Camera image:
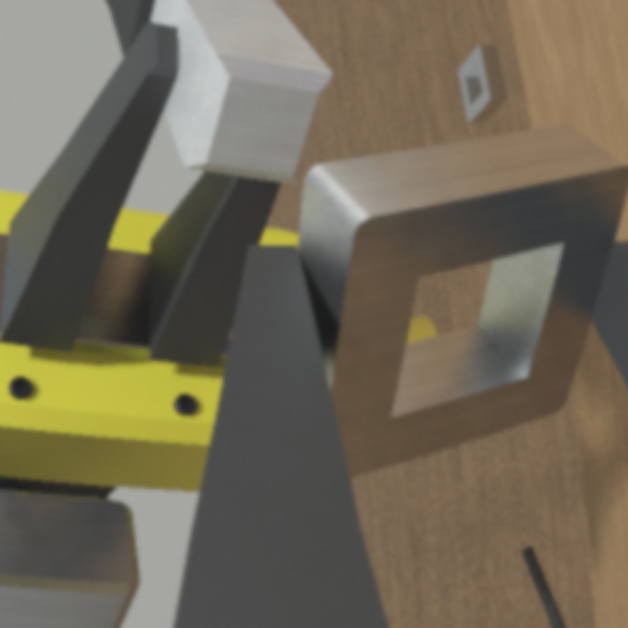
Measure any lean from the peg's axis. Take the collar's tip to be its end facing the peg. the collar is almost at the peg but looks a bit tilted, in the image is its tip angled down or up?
its tip is angled up.
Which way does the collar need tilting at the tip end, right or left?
Right
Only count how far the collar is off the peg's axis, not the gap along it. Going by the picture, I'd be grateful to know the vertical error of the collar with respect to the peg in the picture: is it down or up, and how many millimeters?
Down, 2.2 mm
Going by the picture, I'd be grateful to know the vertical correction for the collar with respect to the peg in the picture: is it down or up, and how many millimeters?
Up, 2.2 mm
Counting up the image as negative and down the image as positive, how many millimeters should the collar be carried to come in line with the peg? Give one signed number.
-2.2 mm
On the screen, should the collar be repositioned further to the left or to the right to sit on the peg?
It should be repositioned further to the left.
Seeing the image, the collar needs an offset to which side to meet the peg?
The left
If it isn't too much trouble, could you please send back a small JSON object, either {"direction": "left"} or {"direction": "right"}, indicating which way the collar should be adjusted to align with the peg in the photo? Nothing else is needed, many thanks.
{"direction": "left"}
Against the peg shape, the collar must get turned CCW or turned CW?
CW
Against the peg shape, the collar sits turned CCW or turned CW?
CCW
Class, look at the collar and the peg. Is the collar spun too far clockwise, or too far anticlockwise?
anticlockwise
